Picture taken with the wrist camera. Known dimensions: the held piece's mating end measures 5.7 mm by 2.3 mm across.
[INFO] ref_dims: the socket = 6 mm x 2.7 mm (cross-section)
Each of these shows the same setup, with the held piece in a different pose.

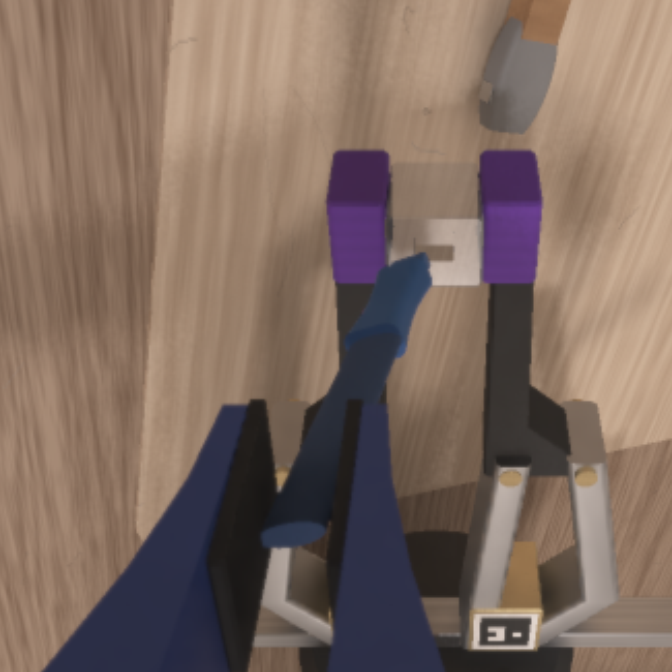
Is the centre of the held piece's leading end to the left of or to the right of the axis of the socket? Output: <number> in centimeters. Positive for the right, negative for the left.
-0.34

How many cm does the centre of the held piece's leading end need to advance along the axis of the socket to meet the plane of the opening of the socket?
0.29 cm

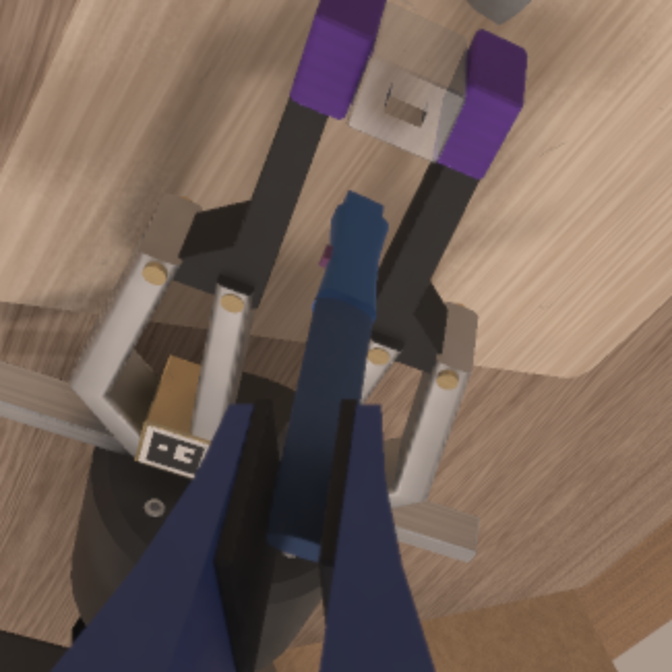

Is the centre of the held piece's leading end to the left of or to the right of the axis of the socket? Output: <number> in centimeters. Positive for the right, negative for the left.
-0.37

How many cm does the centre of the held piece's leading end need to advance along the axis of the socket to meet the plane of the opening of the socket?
1.23 cm

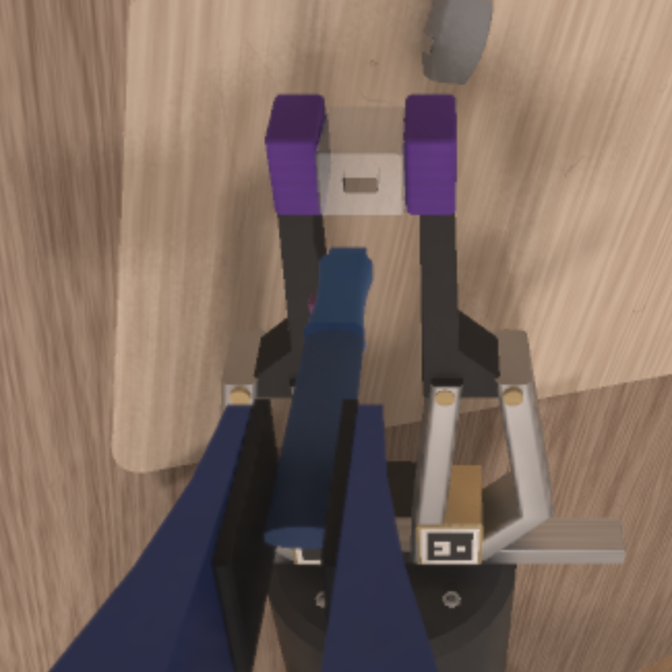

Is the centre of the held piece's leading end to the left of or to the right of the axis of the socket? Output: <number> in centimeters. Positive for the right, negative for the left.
0.00

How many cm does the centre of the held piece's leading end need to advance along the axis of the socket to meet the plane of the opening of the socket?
2.66 cm

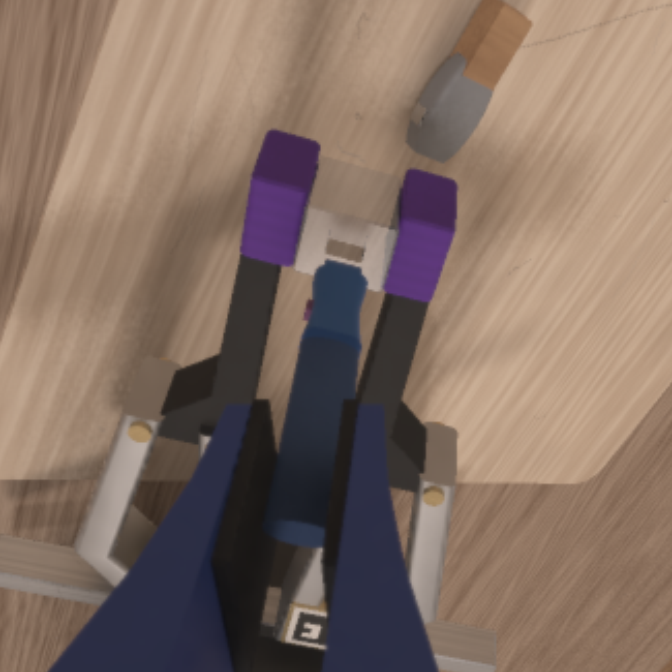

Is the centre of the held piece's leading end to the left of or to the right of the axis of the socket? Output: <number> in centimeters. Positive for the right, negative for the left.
0.00

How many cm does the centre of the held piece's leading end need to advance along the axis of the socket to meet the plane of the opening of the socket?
0.71 cm

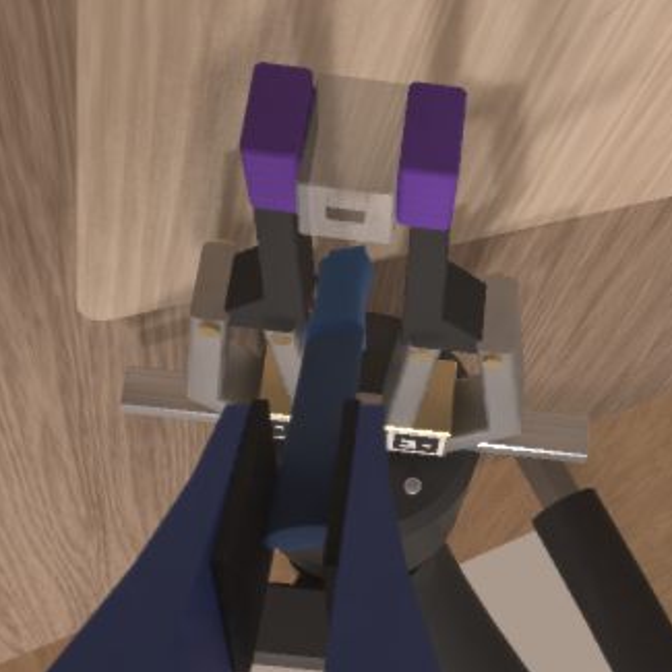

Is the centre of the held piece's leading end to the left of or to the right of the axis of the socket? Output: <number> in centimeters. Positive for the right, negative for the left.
0.15

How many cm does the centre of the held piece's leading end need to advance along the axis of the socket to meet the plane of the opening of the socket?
0.72 cm
